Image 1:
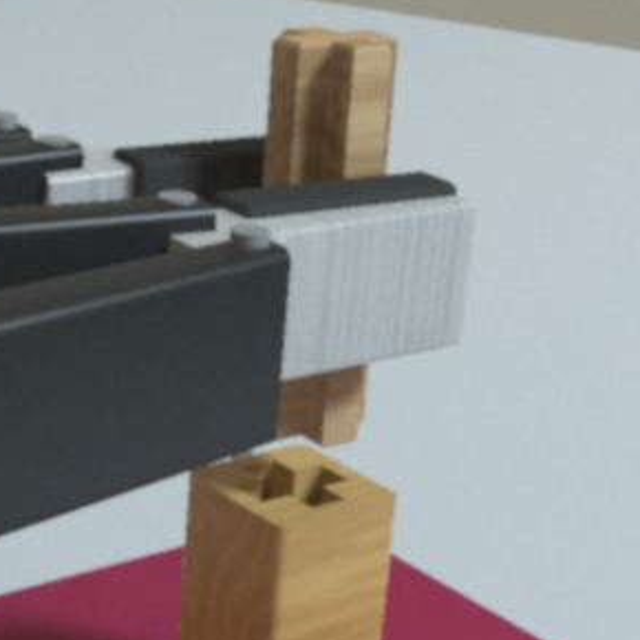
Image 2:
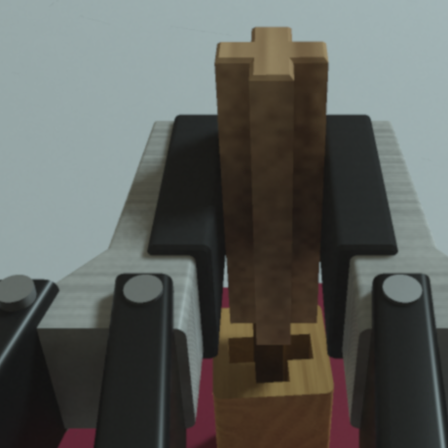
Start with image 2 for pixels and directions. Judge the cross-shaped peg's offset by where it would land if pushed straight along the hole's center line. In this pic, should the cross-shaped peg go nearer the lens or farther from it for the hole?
Nearer
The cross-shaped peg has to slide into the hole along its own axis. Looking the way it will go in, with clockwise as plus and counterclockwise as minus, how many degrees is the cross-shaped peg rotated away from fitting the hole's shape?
+4°
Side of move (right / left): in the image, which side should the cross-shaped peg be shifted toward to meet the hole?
Left
